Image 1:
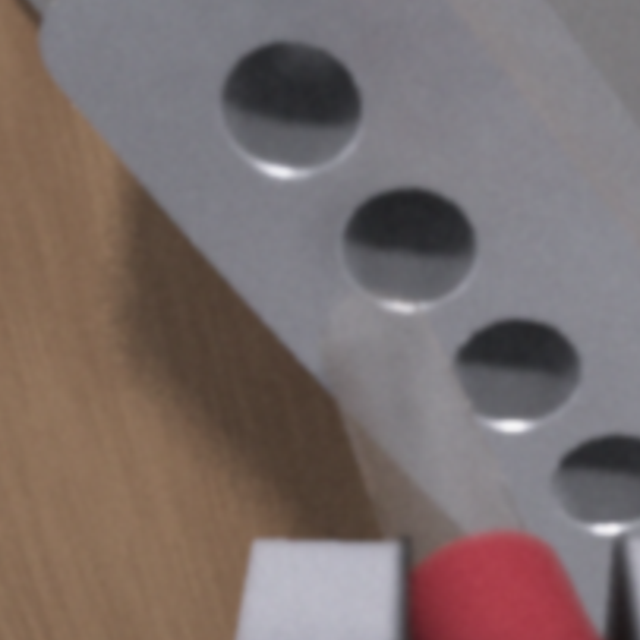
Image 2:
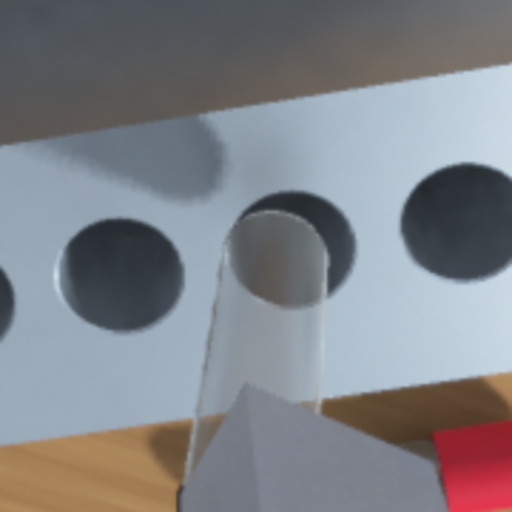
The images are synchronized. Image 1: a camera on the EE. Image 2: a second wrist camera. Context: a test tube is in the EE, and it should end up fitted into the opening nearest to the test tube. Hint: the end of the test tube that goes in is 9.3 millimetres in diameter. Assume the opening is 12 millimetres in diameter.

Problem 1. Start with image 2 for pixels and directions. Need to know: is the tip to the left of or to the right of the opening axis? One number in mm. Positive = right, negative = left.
-1.4
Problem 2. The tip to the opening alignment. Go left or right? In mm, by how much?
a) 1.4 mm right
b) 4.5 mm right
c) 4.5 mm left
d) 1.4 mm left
a
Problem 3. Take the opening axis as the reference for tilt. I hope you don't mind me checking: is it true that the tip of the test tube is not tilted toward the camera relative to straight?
No
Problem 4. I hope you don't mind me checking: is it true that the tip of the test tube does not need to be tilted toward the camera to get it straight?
Yes
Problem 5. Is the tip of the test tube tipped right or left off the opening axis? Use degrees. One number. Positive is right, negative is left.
10
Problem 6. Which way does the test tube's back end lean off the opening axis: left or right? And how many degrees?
Left, 10°
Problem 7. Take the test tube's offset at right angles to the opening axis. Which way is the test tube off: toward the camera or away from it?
Toward the camera, 4.5 mm.
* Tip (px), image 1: [372, 331]
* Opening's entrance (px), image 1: [408, 249]
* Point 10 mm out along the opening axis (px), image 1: [406, 309]
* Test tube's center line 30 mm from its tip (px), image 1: [472, 573]
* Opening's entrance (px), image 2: [291, 250]
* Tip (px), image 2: [275, 248]
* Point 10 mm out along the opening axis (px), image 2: [300, 306]
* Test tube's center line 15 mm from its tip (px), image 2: [261, 376]
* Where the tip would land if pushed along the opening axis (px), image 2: [270, 209]
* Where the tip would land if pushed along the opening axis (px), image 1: [376, 285]
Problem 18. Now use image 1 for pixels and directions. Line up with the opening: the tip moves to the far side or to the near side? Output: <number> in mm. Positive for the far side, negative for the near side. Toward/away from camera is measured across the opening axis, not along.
-3.9
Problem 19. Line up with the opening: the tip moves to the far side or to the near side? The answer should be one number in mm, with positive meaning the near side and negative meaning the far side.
3.9
